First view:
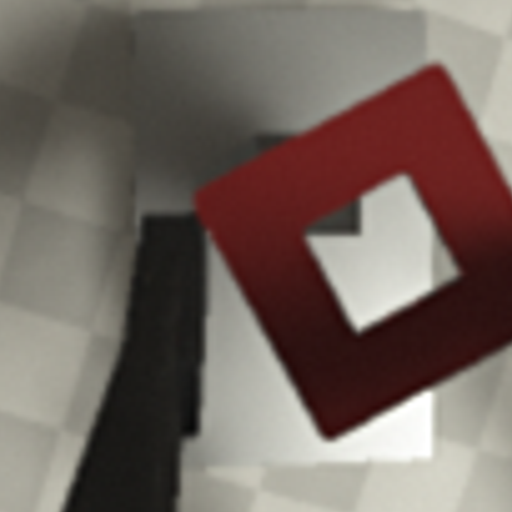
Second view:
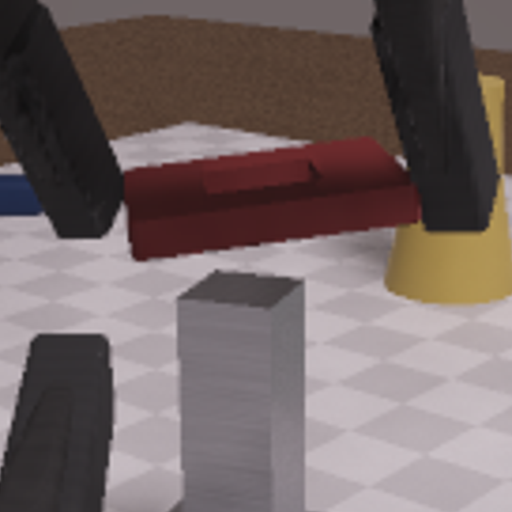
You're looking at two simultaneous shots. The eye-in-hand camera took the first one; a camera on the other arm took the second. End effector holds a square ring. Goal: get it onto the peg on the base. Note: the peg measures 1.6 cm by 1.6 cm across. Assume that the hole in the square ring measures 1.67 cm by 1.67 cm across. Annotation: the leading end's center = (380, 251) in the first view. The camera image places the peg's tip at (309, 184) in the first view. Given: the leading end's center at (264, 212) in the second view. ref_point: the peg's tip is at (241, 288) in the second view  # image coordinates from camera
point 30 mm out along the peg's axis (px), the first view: (341, 180)
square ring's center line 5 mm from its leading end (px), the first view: (383, 253)
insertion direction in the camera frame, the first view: [-0.10, -0.03, 0.99]
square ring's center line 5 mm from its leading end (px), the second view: (260, 179)
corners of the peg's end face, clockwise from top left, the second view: (175, 298), (215, 269), (305, 279), (270, 308)
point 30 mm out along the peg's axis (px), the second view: (238, 100)
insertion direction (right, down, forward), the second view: [0.01, 0.94, 0.35]
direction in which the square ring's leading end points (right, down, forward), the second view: [0.12, 0.94, 0.31]
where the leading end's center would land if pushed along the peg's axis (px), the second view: (265, 312)
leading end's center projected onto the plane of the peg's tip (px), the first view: (361, 247)
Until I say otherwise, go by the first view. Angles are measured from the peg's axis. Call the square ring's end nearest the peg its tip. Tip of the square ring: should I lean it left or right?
Left.
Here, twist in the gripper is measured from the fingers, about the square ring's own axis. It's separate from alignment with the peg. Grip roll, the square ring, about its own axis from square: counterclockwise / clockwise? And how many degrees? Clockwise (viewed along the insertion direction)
27 deg counterclockwise
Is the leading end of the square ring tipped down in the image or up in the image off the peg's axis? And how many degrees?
0 deg
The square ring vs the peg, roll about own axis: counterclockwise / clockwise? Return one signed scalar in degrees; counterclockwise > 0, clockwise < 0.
27
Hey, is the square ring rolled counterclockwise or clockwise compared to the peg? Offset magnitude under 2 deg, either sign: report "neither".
counterclockwise
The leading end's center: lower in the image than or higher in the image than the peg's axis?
lower
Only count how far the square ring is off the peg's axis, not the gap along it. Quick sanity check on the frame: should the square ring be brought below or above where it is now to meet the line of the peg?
Above
